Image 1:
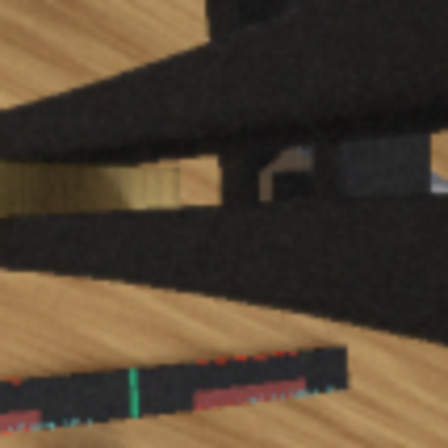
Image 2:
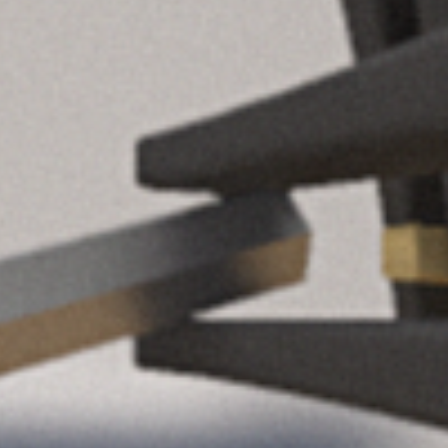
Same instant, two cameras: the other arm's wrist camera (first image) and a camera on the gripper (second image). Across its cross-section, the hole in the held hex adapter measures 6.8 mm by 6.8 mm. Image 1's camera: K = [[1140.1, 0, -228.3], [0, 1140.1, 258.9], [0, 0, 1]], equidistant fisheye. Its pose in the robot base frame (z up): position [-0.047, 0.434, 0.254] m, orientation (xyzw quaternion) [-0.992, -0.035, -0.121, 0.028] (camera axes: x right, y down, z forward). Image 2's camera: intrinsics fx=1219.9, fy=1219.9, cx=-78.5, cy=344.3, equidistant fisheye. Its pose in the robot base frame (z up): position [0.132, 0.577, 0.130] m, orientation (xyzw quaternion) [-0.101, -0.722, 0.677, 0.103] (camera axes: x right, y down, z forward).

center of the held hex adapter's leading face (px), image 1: (291, 195)
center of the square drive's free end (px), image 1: (167, 194)
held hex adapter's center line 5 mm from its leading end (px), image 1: (311, 197)
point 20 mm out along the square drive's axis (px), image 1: (289, 198)
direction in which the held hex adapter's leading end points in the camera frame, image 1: [-0.88, -0.03, -0.48]
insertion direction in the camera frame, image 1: [-0.97, 0.00, -0.23]
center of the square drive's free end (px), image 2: (398, 253)
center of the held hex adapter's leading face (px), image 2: (280, 234)
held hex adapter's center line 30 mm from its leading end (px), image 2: (60, 297)
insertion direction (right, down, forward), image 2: [0.93, 0.01, 0.36]
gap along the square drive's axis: 19 mm
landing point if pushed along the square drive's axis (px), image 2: (399, 243)
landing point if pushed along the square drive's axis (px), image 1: (172, 191)
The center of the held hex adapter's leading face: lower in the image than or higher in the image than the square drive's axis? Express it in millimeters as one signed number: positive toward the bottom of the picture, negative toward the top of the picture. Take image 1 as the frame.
0
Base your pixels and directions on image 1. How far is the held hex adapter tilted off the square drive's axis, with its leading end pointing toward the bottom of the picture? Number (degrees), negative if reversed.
-3
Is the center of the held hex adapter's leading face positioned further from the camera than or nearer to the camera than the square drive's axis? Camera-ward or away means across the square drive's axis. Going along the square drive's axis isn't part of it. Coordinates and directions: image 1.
nearer
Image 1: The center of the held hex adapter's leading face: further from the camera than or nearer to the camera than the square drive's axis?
nearer
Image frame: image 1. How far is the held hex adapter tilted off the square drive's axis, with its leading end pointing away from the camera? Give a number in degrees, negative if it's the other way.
-16
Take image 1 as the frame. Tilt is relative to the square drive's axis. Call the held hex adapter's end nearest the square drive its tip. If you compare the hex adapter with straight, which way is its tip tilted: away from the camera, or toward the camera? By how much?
Toward the camera, 16 degrees
